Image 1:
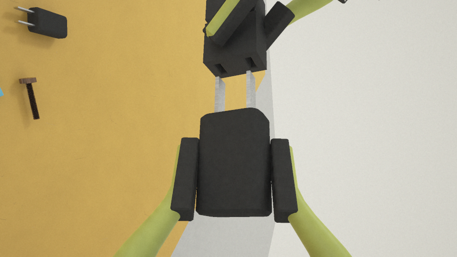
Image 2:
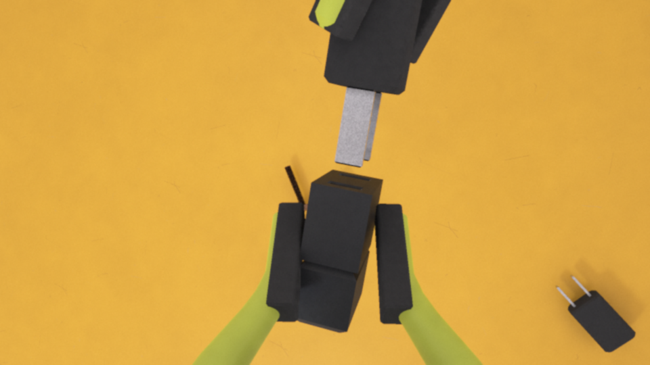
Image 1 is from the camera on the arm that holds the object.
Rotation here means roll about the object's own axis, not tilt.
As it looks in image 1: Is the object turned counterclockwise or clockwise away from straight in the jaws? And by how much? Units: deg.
Counterclockwise, 21.6 degrees
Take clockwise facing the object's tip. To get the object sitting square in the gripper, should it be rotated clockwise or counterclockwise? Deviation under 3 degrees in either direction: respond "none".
Counterclockwise
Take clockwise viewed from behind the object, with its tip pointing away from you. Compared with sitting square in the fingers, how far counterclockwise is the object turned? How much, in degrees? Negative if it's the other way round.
21.6
